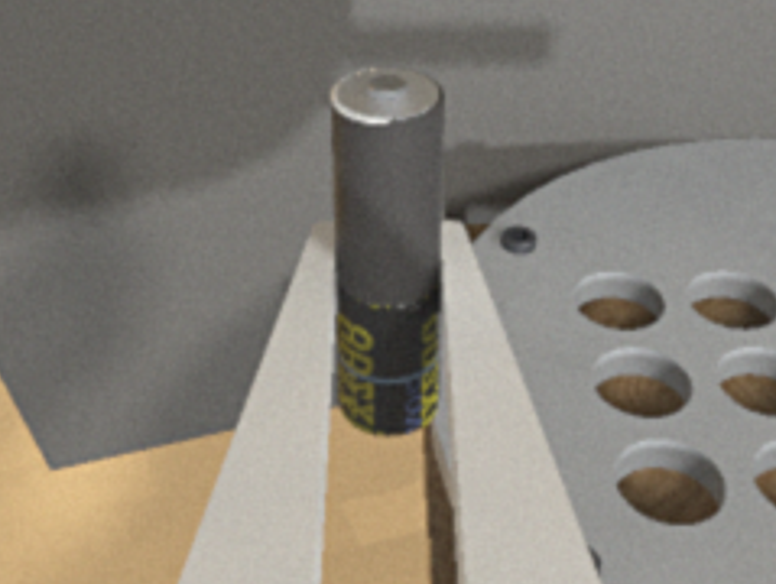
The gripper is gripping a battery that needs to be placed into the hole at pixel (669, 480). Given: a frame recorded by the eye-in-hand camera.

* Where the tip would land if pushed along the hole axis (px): [389, 480]
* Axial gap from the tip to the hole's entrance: 15.1 mm
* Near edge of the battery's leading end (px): [380, 438]
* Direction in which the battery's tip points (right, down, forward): [0.00, 0.92, 0.40]
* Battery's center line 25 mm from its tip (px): [388, 256]
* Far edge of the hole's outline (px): [666, 439]
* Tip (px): [388, 401]
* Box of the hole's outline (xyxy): [613, 439, 725, 525]
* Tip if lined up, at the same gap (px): [679, 401]
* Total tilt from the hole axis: 0 degrees
